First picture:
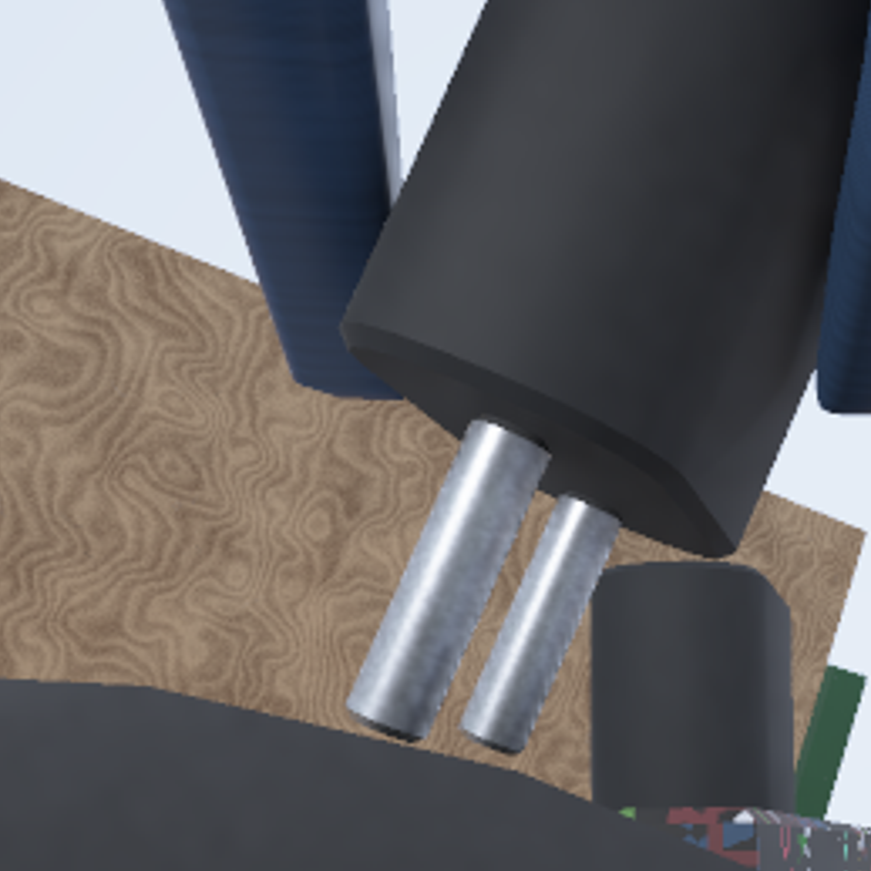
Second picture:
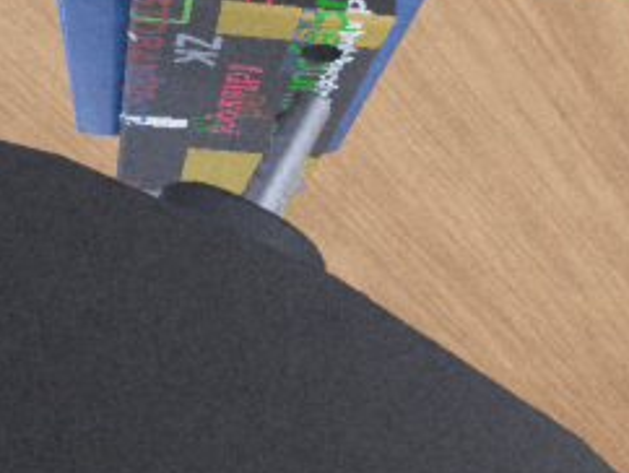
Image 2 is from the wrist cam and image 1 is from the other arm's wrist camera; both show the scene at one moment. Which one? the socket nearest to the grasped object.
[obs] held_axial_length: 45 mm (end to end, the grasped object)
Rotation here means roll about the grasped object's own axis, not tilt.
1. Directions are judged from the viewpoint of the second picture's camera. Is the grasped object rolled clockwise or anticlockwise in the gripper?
clockwise
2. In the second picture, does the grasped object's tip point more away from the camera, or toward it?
away
